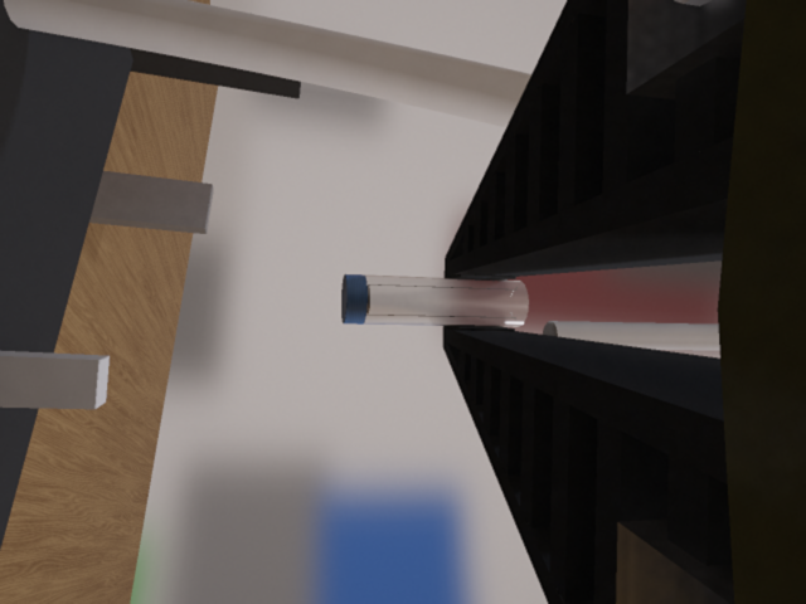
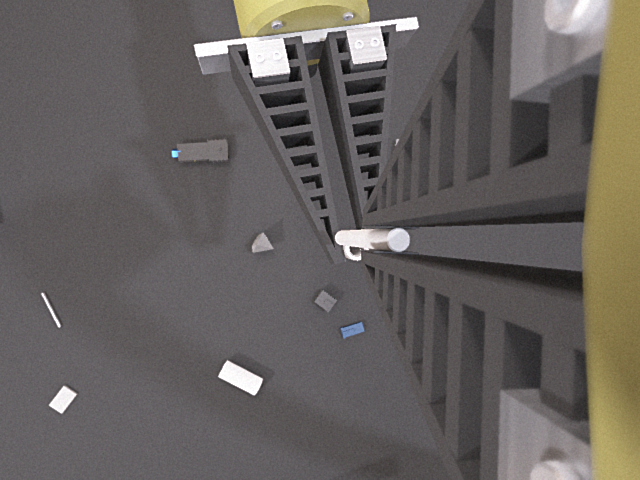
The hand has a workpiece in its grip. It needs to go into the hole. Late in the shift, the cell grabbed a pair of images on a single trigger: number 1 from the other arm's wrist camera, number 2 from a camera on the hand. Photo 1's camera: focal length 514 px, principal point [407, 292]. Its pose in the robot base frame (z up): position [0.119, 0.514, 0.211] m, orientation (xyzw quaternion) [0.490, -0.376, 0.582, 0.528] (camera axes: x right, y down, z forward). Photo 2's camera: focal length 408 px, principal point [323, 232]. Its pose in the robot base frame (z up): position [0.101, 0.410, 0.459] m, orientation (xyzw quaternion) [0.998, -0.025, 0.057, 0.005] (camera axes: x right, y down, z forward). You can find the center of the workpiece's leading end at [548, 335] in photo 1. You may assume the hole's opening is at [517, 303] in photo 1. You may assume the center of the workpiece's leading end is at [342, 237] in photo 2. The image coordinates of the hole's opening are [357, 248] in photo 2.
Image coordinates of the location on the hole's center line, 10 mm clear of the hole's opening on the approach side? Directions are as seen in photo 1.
[554, 304]
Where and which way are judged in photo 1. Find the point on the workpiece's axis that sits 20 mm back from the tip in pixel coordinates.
[622, 336]
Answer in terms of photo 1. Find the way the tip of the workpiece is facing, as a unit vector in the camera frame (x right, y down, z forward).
[-0.97, -0.03, -0.23]
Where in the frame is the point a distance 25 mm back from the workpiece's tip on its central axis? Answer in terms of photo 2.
[354, 238]
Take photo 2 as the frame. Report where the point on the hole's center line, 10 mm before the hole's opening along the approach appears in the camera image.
[362, 249]
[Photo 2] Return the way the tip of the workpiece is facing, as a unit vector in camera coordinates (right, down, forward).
[-0.16, 0.01, 0.99]
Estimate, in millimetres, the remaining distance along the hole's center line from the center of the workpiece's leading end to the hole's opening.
5 mm
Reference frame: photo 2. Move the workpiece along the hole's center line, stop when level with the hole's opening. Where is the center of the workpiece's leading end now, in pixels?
[339, 237]
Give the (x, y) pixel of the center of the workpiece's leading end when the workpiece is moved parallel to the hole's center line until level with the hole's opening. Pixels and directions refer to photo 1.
[529, 334]
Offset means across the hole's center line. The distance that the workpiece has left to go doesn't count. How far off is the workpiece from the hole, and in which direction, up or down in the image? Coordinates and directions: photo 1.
7 mm down
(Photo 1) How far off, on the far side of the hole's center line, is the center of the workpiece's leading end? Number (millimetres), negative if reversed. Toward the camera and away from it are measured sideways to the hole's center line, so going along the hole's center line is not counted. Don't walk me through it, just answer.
-6
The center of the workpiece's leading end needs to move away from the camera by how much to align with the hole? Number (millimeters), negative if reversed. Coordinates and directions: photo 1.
+6
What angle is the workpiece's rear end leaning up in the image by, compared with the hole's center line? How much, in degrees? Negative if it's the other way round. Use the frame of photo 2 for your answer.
0.0
